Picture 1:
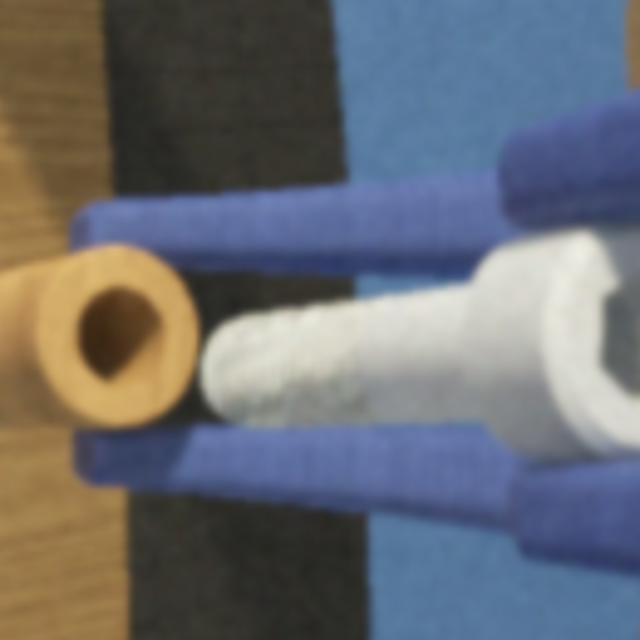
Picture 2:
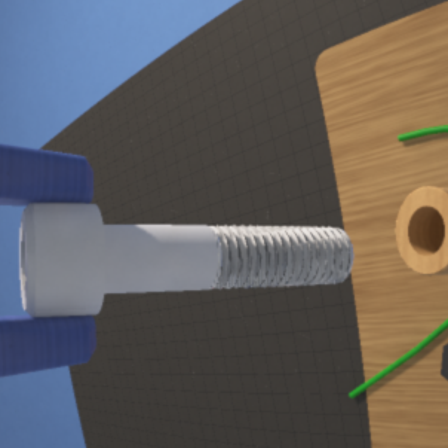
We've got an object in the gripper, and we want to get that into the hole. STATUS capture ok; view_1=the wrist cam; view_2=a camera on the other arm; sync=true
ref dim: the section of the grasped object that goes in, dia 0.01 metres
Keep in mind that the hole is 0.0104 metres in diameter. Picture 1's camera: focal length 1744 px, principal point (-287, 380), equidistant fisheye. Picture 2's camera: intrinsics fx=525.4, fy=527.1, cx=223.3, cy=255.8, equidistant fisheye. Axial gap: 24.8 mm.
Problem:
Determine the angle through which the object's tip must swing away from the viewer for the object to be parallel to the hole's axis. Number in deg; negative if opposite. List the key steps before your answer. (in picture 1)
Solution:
Tip at (248, 373)
50 mm back along its center line: (618, 341)
If it were straight, that would be at (632, 339)
The difference has a component of 13.5 px toward the viewer
At about 10.83 px/mm, that's 13.5 / 10.83 = 1.2 mm
Its tail end leans asin(1.2 / 50) = 1° that way, so its tip points away from the viewer
=> -1
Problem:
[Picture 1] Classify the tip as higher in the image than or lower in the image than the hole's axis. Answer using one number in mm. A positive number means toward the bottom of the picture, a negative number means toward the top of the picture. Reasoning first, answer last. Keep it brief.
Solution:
Tip at (248, 373), hole at (121, 336)
Gap along the axis ≈ 24.8 mm
Pushed straight in, it lands at (124, 383)
Its miss has a component of 47.5 px toward the bottom of the picture
Scale that way ≈ 9.82 px/mm
Offset = 47.5 / 9.82 = 4.8 mm
=> +4.8
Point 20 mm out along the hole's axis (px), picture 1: (218, 322)
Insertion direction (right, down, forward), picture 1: [-0.23, 0.04, 0.97]
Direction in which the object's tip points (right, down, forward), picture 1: [-0.21, 0.04, 0.98]
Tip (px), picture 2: (337, 255)
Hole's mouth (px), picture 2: (425, 230)
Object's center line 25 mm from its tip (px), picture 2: (207, 257)
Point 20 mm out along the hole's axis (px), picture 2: (355, 228)
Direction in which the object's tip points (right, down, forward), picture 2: [0.90, -0.01, 0.44]
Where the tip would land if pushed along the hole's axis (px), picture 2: (427, 254)
